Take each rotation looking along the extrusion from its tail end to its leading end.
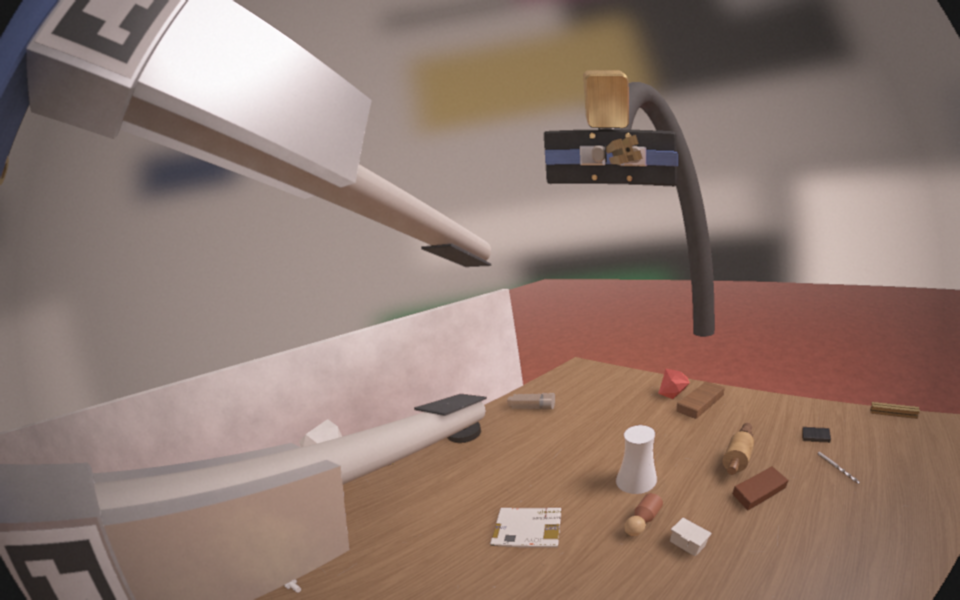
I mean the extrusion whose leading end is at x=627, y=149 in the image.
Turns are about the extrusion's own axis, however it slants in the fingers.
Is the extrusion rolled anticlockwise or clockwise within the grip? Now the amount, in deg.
16° clockwise

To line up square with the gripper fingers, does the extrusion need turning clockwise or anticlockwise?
anticlockwise
